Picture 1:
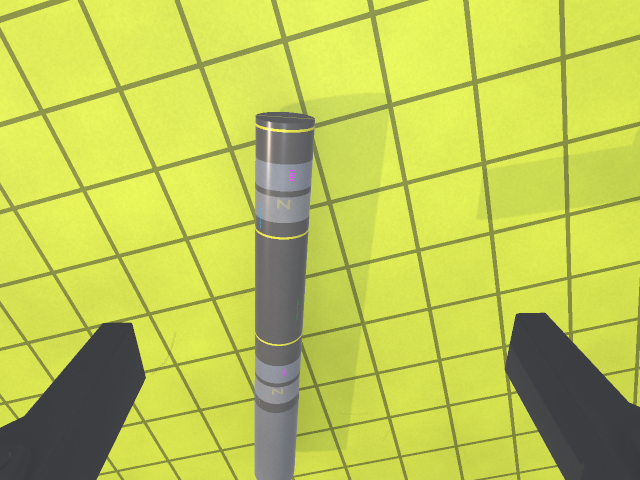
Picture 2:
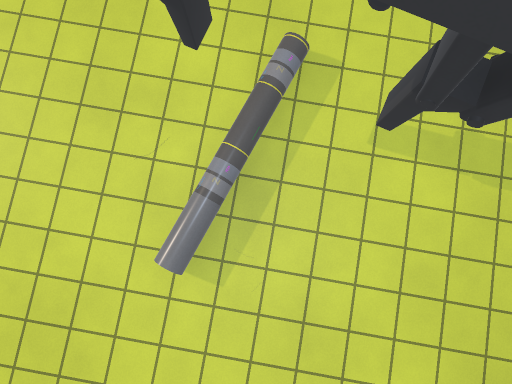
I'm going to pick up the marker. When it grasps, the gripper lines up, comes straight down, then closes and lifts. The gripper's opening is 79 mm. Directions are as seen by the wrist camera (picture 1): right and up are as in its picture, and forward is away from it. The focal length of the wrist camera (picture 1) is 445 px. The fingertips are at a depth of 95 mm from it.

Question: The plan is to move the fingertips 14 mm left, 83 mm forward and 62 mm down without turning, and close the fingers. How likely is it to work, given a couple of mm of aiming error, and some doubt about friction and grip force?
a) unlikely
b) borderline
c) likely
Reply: c

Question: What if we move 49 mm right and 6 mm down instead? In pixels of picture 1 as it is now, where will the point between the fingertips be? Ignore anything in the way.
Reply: (553, 375)

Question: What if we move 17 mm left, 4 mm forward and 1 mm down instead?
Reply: (248, 348)

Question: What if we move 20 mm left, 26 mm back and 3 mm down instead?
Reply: (195, 407)

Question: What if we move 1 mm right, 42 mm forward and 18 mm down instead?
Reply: (325, 372)
